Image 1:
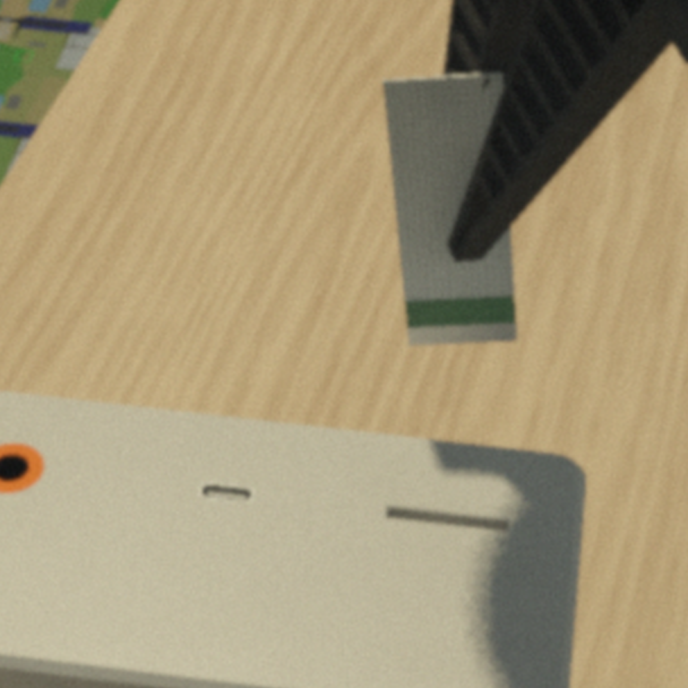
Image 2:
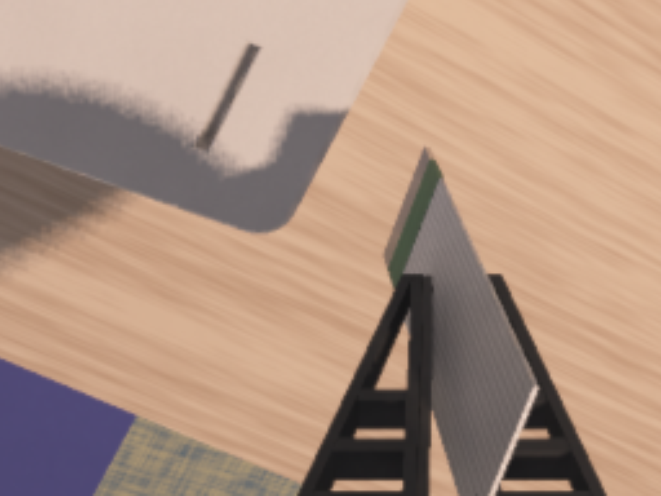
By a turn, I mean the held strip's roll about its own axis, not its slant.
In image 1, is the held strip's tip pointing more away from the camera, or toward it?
Away
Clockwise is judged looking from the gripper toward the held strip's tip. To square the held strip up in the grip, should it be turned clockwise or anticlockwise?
Anticlockwise
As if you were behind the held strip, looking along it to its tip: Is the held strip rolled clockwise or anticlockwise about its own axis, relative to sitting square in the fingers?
Clockwise
